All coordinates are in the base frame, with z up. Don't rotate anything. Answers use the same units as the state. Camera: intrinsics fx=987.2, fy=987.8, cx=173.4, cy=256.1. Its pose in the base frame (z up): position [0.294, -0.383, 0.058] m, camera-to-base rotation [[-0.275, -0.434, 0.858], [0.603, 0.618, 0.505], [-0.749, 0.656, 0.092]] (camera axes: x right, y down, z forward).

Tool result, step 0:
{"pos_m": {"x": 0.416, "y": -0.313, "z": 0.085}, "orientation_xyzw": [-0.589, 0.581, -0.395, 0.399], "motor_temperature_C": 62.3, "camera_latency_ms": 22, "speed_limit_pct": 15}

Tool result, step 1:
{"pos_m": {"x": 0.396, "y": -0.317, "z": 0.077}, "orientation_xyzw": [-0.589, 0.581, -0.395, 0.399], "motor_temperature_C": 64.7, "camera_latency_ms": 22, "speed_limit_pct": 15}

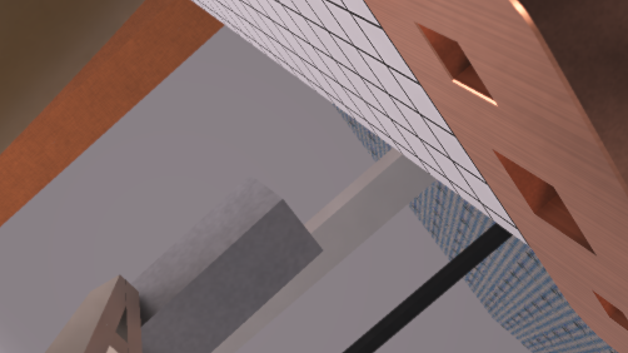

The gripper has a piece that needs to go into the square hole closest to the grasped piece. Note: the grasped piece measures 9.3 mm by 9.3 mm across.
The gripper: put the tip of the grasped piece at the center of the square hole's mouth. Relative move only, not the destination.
{"x": 0.000, "y": -0.001, "z": -0.027}
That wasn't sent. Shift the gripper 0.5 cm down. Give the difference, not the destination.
{"x": 0.000, "y": 0.000, "z": -0.005}
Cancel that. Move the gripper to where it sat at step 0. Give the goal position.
{"x": 0.416, "y": -0.313, "z": 0.085}
